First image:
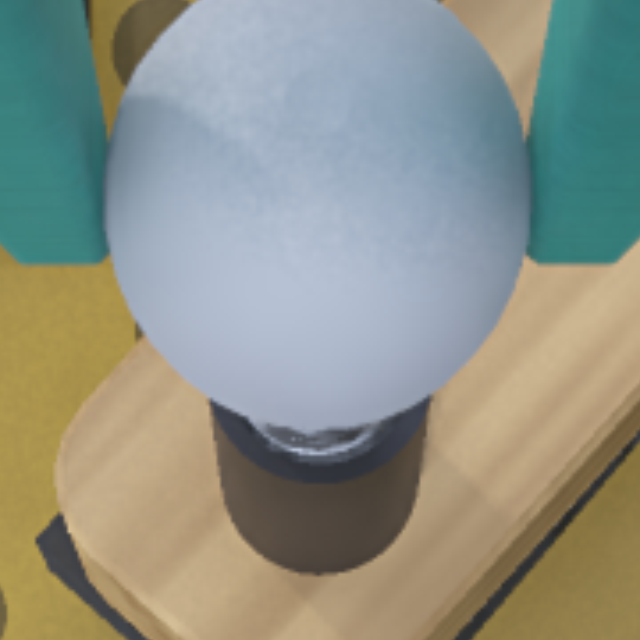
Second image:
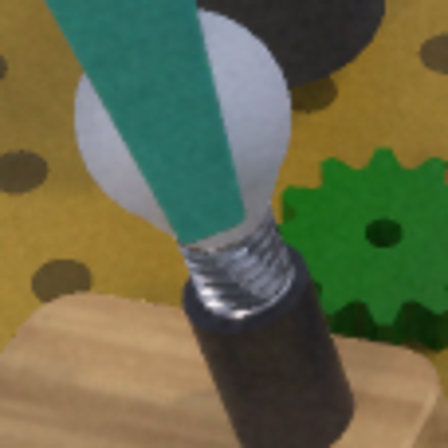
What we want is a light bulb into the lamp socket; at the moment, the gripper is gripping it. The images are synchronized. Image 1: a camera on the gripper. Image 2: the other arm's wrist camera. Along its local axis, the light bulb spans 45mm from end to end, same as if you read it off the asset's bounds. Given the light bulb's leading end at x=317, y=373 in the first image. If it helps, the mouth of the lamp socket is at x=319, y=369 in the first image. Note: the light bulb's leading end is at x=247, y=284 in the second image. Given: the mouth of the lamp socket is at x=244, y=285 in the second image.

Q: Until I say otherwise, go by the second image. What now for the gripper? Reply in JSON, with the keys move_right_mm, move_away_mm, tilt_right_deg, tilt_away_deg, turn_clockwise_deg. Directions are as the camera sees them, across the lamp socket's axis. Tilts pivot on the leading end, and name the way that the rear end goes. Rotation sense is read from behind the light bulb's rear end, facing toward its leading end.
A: {"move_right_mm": -0.4, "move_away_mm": 0.2, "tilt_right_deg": 0, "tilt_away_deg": 0, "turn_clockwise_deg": 0}
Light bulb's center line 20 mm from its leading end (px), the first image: x=317, y=271
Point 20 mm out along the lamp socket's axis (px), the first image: x=319, y=267
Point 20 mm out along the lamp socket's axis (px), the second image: x=204, y=180
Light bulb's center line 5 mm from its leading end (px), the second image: x=237, y=259
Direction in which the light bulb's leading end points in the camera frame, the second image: [0.22, 0.67, 0.71]
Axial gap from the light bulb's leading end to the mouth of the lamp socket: 0 mm
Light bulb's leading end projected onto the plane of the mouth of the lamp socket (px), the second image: x=247, y=285
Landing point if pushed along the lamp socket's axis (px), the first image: x=317, y=374
